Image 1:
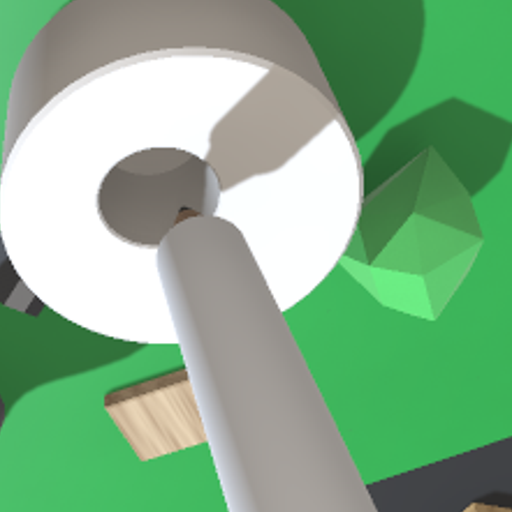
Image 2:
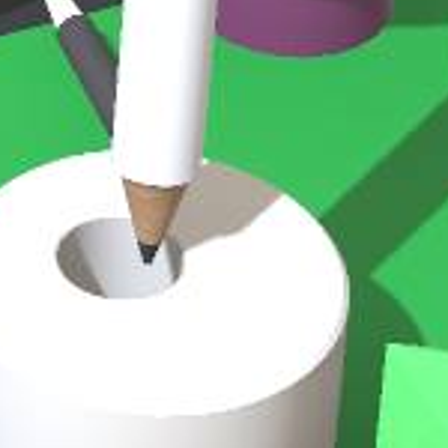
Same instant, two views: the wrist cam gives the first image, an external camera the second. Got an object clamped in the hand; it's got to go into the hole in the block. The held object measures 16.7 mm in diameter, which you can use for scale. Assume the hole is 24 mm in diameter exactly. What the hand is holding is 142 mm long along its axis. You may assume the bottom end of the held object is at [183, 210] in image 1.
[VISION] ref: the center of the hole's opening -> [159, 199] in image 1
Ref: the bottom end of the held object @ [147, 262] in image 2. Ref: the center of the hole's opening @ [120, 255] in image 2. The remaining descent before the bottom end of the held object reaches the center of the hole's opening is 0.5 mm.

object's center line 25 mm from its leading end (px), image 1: [206, 268]
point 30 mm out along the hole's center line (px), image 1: [174, 300]
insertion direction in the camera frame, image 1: [-0.14, -0.72, 0.68]
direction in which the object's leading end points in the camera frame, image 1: [-0.21, -0.56, 0.80]
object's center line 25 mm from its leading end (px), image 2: [157, 143]
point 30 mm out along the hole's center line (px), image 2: [126, 130]
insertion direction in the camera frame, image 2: [0.03, 0.86, 0.51]
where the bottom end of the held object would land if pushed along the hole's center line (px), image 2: [147, 264]
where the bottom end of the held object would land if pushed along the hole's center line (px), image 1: [183, 208]
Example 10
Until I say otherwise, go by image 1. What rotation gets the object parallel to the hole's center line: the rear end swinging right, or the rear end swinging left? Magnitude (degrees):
4.8 degrees left
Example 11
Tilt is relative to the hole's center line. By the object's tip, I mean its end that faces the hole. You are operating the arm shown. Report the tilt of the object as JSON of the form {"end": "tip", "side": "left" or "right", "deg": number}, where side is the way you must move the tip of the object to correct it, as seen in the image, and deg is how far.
{"end": "tip", "side": "right", "deg": 4.8}
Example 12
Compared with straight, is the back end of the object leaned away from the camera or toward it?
Toward the camera
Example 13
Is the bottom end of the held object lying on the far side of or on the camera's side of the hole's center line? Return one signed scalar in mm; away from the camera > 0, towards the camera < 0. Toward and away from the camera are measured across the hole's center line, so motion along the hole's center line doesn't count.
3
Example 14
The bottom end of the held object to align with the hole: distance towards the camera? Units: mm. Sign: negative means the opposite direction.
3
